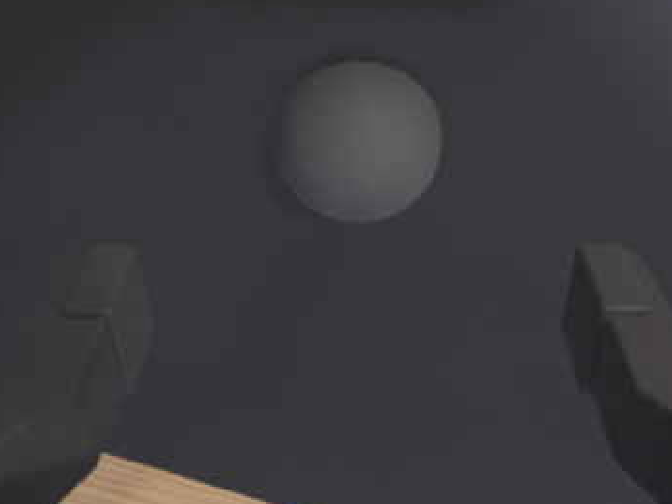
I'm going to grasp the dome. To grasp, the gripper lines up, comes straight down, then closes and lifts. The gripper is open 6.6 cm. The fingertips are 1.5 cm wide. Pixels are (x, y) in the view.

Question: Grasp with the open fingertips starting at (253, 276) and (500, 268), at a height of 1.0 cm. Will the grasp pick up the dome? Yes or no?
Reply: No
